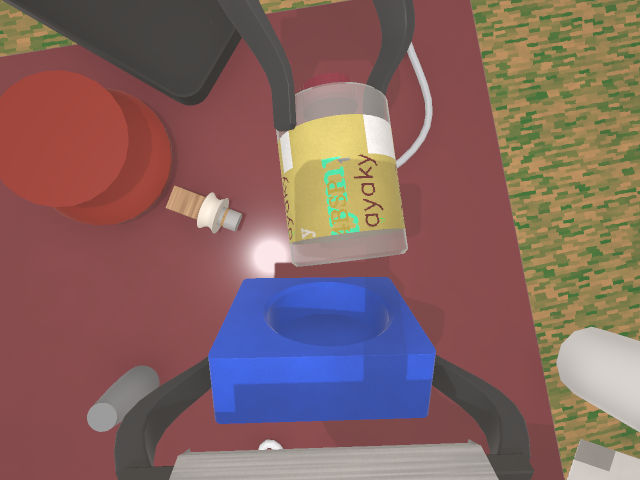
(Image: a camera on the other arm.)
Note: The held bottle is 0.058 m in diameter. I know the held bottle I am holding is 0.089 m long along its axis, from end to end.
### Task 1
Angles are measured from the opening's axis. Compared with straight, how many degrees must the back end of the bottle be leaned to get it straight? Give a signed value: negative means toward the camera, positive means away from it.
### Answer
-19.0°
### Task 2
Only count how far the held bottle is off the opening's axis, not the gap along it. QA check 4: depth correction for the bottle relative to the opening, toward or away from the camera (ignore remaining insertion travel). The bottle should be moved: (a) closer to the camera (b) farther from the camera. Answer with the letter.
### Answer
a
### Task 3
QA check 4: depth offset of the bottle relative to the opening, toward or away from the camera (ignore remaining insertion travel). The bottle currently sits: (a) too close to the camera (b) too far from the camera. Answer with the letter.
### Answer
b
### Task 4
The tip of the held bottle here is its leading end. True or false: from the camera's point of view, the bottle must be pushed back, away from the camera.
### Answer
False
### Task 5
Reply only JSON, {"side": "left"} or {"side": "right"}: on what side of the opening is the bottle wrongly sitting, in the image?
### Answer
{"side": "right"}
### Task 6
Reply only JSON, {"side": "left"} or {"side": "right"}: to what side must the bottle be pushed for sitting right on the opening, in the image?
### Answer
{"side": "left"}
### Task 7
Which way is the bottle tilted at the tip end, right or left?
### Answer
Right
